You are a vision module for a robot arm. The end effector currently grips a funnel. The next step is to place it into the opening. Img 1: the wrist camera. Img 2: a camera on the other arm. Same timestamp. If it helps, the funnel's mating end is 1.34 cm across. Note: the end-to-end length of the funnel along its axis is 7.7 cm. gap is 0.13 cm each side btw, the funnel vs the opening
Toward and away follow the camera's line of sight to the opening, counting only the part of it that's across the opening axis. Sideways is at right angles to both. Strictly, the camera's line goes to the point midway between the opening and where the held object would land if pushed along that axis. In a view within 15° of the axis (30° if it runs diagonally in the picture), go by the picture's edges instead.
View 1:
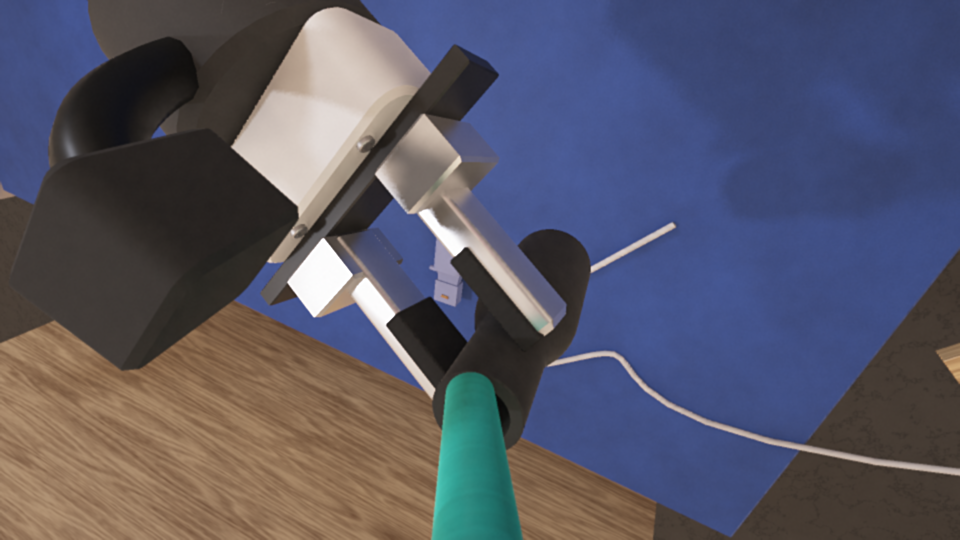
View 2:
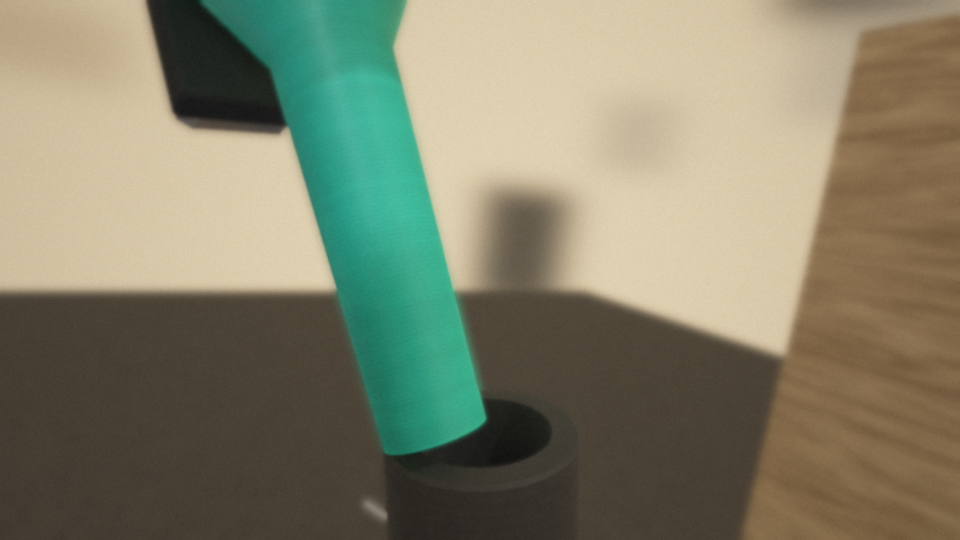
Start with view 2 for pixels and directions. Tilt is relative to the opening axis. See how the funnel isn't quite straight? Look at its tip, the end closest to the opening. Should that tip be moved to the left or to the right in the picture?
Left

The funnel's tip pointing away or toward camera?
toward

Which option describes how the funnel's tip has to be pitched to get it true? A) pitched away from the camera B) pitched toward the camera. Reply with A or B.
A

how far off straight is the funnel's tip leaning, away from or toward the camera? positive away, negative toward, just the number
-14°

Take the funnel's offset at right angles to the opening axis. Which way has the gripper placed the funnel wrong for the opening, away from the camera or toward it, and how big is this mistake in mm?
Toward the camera, 5 mm.

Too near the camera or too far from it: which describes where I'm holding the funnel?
Too near the camera.

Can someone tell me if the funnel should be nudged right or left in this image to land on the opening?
It should be nudged right.

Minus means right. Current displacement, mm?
5 mm

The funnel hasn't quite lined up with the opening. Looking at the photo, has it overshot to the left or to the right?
It has overshot to the left.
